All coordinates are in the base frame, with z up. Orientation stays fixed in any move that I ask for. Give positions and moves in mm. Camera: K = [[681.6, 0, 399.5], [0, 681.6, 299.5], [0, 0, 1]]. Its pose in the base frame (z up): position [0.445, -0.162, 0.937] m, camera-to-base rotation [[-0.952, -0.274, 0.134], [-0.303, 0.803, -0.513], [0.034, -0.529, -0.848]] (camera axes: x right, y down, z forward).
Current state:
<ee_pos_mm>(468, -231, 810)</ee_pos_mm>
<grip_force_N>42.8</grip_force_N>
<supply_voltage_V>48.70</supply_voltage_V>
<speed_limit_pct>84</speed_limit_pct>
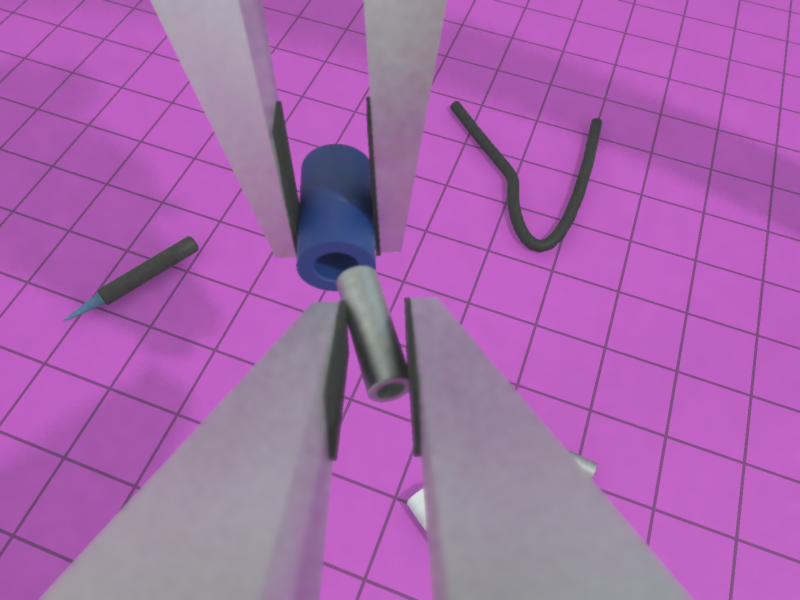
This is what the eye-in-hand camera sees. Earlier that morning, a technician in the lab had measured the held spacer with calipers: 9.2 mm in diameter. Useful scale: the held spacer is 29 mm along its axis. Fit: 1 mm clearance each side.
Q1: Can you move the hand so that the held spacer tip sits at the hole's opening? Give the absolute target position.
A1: (479, -244, 792)
